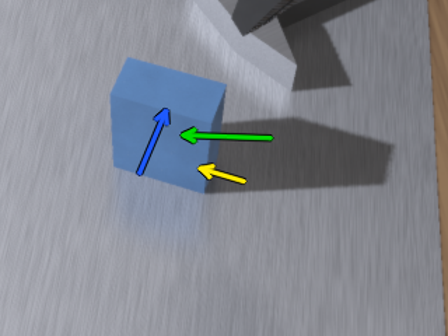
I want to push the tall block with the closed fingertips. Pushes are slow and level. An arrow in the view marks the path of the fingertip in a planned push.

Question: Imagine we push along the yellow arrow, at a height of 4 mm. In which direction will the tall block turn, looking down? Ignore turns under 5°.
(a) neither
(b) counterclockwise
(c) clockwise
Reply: a
